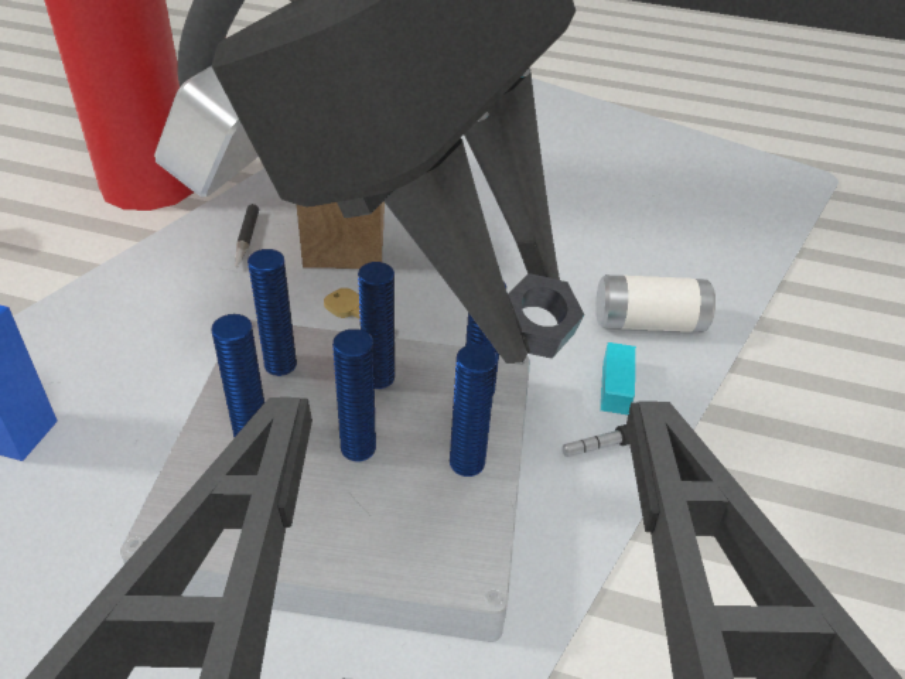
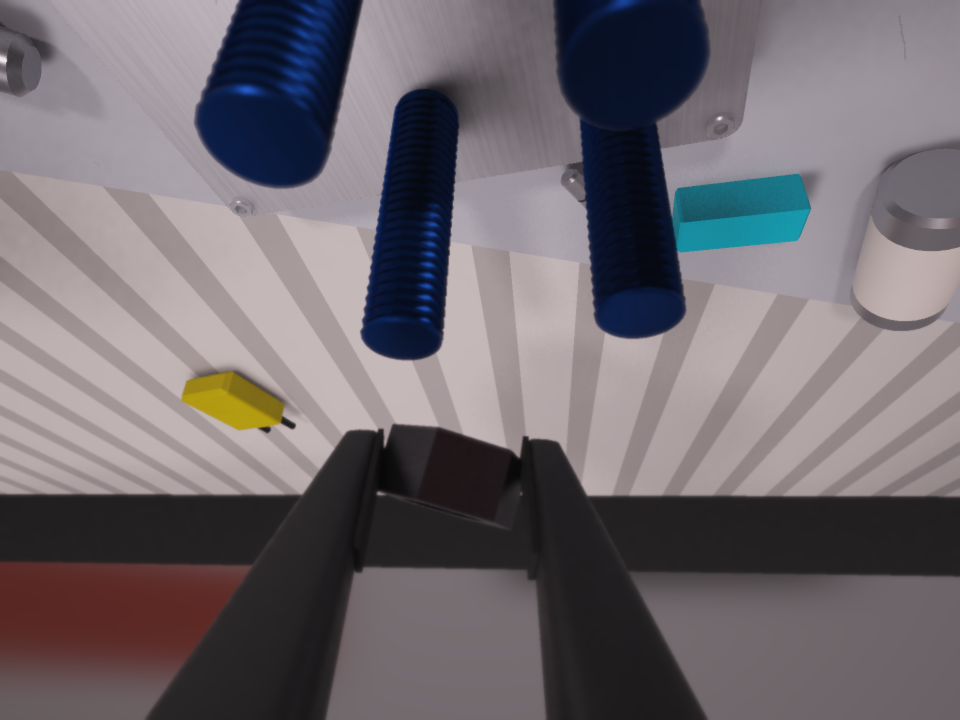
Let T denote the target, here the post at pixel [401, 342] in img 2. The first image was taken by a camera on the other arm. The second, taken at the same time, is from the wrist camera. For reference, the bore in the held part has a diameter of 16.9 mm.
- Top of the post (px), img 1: (476, 356)
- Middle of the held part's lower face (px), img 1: (536, 325)
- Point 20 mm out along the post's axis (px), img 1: (480, 317)
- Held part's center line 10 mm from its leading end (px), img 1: (542, 311)
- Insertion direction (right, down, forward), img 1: [-0.04, 0.74, 0.67]
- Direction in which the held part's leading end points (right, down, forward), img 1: [-0.14, 0.50, 0.85]
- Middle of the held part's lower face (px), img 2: (461, 444)
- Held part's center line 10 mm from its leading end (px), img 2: (447, 492)
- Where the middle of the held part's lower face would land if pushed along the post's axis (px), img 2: (464, 386)
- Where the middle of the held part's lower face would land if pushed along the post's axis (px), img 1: (532, 351)

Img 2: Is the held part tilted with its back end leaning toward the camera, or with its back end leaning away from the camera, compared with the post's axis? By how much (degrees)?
13° away

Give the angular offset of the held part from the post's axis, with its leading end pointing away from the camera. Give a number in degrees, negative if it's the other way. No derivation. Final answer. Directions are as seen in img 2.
-13

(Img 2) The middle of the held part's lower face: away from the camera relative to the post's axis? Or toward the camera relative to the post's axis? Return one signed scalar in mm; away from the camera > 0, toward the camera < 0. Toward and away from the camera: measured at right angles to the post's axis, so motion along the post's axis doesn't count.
17.1

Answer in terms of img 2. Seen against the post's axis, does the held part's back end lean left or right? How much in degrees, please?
12° left

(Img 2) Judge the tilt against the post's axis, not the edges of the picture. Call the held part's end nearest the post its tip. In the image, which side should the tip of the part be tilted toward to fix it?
Left

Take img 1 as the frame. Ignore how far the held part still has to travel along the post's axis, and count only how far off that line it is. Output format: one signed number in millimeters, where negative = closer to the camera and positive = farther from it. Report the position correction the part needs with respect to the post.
-6.6

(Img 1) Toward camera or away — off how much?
6.6 mm away from the camera.
